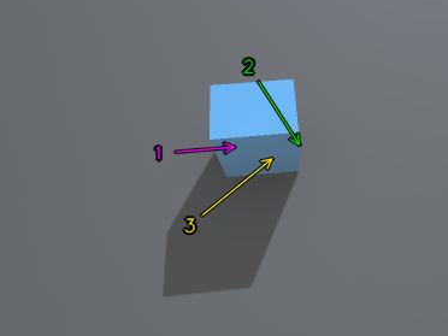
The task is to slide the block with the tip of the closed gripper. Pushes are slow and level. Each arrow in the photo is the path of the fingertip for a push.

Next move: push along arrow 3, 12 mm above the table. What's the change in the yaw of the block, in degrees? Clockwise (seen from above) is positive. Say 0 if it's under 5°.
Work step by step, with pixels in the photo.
The push goes from (202, 215) to (271, 159).
In the photo, it goes mostly right.
The center of mass is at (258, 131). Projected to the push's height, it's at (260, 140).
The push's line passes below the center of mass.
Pushing right, below the center of mass, turns it counterclockwise.
Answer: -10
